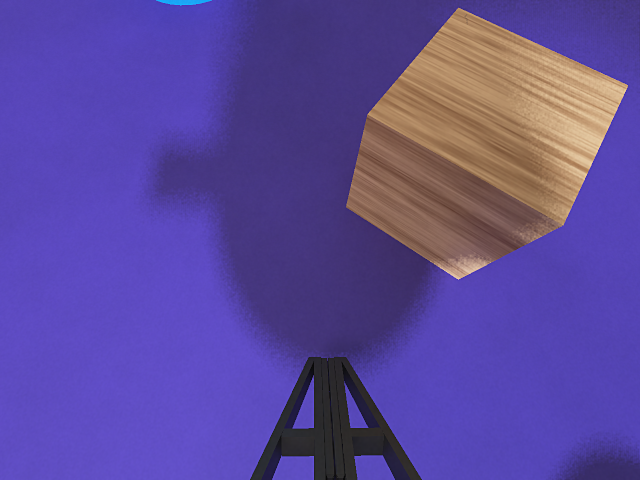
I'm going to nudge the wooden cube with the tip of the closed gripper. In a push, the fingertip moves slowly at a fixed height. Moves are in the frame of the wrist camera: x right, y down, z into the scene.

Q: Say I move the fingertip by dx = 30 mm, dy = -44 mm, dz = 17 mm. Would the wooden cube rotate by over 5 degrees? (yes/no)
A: no
